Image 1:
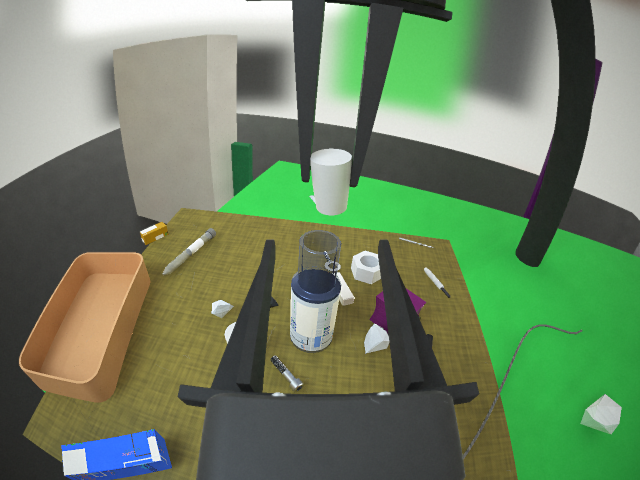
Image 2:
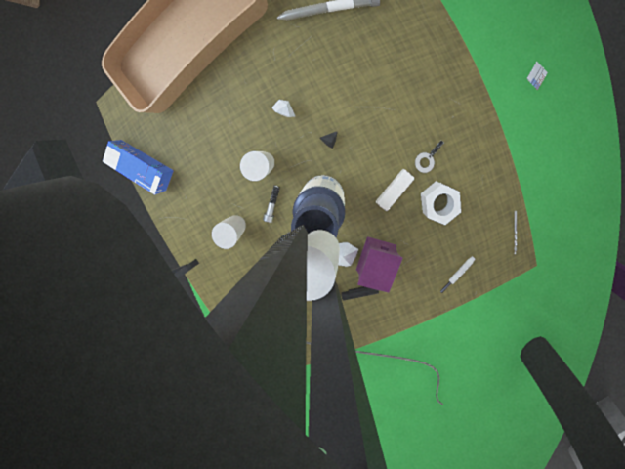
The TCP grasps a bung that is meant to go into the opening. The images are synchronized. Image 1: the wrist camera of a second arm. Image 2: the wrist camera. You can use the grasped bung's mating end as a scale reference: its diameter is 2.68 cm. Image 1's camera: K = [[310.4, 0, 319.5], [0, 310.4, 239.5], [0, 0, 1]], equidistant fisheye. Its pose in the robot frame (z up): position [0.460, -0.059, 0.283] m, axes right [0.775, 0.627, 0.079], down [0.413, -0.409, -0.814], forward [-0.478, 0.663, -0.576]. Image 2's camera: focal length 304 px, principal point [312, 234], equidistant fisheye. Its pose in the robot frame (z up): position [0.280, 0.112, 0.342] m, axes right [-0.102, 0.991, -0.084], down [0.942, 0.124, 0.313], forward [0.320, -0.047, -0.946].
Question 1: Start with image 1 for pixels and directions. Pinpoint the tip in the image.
[331, 206]

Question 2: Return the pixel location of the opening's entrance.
[320, 241]

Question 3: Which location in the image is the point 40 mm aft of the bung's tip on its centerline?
[330, 157]

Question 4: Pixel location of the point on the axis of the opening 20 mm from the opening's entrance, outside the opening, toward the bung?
[322, 219]

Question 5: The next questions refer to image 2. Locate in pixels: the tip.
[320, 248]

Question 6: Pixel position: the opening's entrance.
[314, 228]

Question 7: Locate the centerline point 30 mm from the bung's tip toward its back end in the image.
[310, 266]

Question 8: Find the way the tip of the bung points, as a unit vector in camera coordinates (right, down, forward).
[0.20, -0.25, 0.95]

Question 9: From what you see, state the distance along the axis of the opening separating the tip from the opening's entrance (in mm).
29.9 mm

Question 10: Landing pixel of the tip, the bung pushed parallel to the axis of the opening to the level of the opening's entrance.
[323, 233]

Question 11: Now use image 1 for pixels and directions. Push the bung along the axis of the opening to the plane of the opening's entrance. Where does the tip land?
[327, 239]

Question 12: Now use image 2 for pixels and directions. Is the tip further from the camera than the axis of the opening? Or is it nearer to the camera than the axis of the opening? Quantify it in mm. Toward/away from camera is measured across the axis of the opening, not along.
further, 1.9 mm

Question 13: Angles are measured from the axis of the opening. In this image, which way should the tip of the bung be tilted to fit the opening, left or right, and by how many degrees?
Left, 7 degrees

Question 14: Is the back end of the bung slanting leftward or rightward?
It slants leftward.

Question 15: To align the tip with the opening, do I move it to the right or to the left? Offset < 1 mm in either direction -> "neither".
left

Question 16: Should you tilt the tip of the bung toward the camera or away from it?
toward

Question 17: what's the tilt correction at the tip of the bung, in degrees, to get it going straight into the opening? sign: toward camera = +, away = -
+2°
